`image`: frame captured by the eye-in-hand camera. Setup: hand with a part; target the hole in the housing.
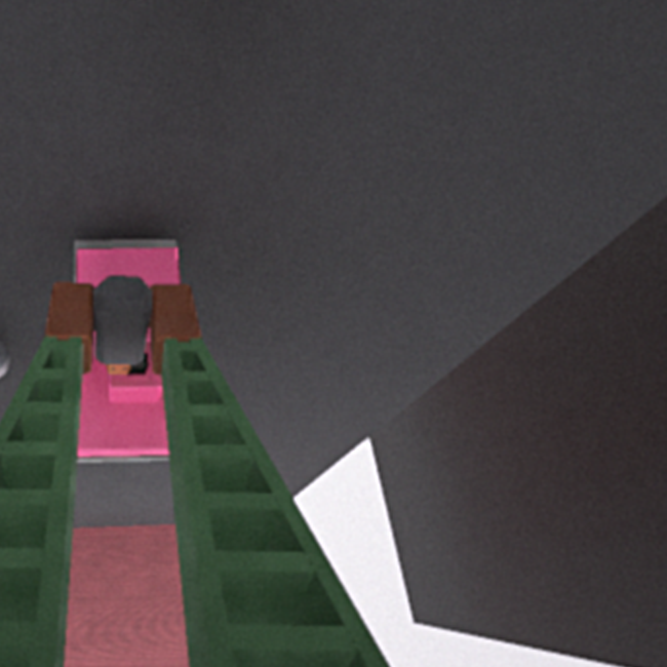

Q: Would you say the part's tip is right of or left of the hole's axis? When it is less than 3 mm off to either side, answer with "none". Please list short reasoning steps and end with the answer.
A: Tip at [118, 364], hole at [135, 363]
Gap along the axis ≈ 2.0 mm
Pushed straight in, it lands at [118, 366]
Its miss has a component of 17.2 px left
Scale that way ≈ 3.12 px/mm
Offset = 17.2 / 3.12 = 5.5 mm
=> Left
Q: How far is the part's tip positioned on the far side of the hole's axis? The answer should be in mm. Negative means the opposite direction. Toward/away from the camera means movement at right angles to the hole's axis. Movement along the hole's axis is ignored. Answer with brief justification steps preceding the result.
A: Tip at [118, 364], hole at [135, 363]
Gap along the axis ≈ 2.0 mm
Pushed straight in, it lands at [118, 366]
Its miss has a component of 4.6 px toward the camera
Scale that way ≈ 2.92 px/mm
Offset = 4.6 / 2.92 = 1.6 mm
=> -1.6
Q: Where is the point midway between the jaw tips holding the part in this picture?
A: [121, 300]
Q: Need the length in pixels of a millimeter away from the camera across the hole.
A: 2.9
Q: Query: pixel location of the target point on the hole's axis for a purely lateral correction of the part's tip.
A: [136, 361]
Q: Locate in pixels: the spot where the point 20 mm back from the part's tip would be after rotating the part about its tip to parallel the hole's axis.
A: [120, 338]
